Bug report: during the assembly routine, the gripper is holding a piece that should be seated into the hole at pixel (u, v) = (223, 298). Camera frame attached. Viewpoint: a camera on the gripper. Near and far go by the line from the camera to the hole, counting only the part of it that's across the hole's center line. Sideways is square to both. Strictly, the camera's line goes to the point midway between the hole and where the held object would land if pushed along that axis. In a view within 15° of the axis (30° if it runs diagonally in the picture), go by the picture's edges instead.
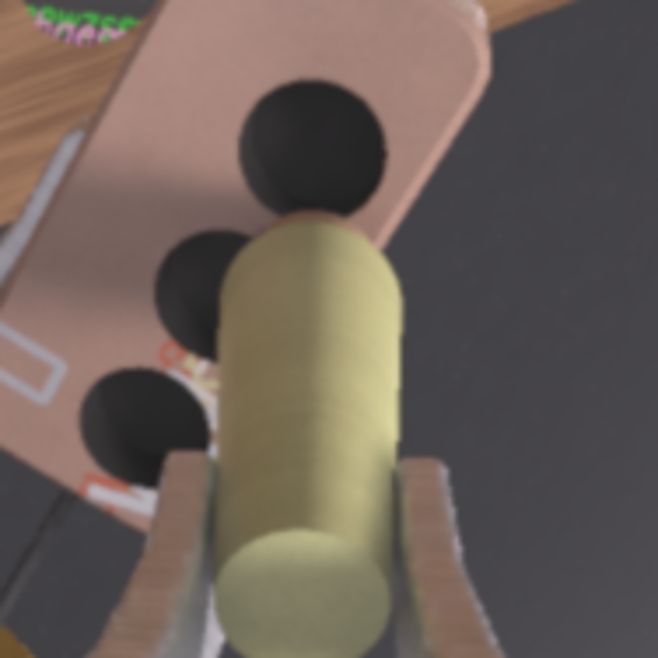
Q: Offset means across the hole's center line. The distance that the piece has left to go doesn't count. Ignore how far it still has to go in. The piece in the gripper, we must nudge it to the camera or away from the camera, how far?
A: Away from the camera, 11 mm.
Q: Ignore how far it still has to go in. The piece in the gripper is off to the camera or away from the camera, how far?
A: To the camera, 11 mm.
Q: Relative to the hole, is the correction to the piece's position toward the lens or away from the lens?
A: Away from the lens
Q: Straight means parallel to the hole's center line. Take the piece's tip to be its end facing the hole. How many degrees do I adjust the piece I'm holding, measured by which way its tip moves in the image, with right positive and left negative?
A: 6°
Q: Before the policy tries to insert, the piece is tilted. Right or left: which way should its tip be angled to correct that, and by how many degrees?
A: Right, 6 degrees
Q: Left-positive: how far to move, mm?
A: 10 mm
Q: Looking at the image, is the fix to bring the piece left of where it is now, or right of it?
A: The fix is to bring it left.
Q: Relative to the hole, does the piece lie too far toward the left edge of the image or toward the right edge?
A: It lies too far toward the right edge.
